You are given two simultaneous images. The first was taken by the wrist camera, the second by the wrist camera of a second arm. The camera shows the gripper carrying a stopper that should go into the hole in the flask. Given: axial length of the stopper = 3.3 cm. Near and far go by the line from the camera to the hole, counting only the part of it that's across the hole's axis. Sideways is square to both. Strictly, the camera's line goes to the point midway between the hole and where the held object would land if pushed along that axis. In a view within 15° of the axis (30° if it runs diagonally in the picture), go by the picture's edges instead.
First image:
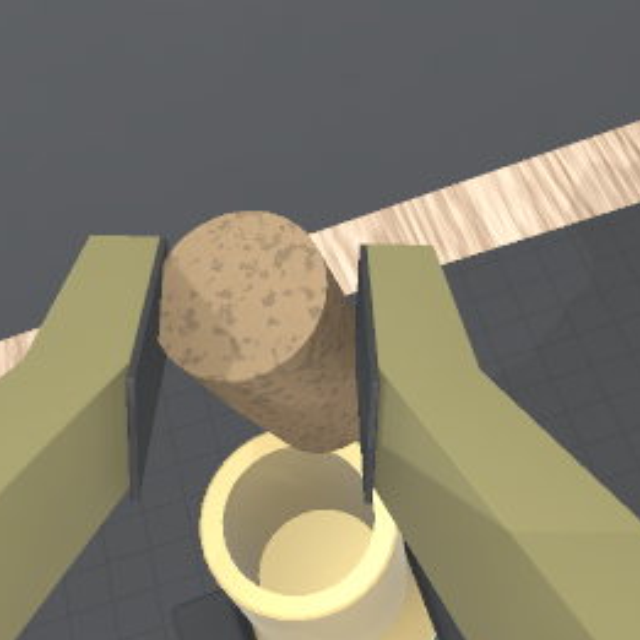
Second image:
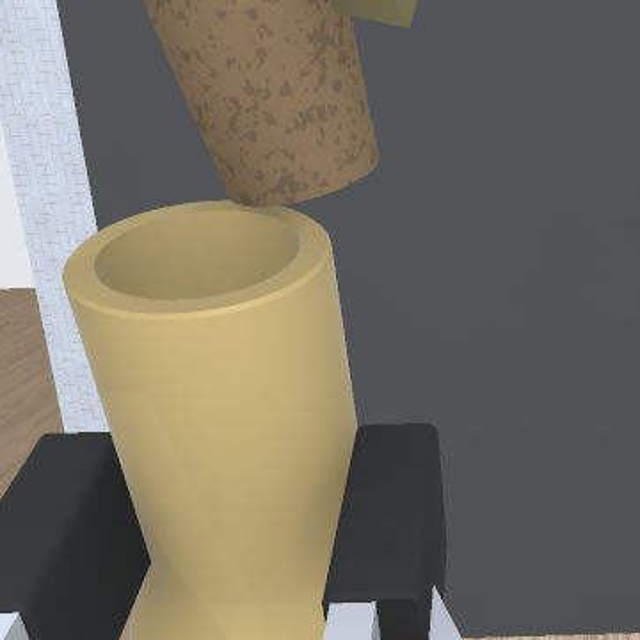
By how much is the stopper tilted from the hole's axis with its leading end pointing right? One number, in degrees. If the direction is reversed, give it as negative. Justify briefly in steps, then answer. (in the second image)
Leading end at (304, 175)
10 mm back along its center line: (272, 76)
If it were straight, that would be at (289, 76)
The difference has a component of 15.8 px left
At about 10.36 px/mm, that's 15.8 / 10.36 = 1.5 mm
Its rear end leans asin(1.5 / 10) = 9° that way, so its leading end points right
Answer: 9

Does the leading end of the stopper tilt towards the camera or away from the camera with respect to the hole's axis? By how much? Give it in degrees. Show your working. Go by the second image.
Leading end at (304, 175)
10 mm back along its center line: (272, 76)
If it were straight, that would be at (289, 76)
The difference has a component of 3.2 px away from the camera
At about 3.27 px/mm, that's 3.2 / 3.27 = 1.0 mm
Its rear end leans asin(1.0 / 10) = 6° that way, so its leading end points towards the camera
Answer: towards, 6°

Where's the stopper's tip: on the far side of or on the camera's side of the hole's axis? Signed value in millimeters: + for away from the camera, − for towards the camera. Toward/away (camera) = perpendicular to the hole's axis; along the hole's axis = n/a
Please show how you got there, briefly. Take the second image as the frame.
The second image: leading end at (304, 175), hole at (198, 252)
The first image: leading end at (323, 392), hole at (298, 519)
Let g be the gap along the axis, d the offset away from the second image's camera, and s the offset to the right in the second image
s ≈ 11.4 mm
In the second image it looks 5.9 mm out along the axis: 0.91 g + 0.41 d - 0.02 s = 5.9
In the first image it looks 13.1 mm out along the axis: 0.26 g + 0.95 d + 0.14 s = 13.1
Solving: g = 1.5 mm, d = 11.7 mm
Answer: 11.7
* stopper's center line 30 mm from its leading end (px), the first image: (248, 305)
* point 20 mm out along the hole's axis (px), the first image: (278, 476)
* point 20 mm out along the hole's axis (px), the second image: (147, 27)
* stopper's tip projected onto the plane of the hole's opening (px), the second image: (306, 190)
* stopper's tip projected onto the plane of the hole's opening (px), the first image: (324, 396)
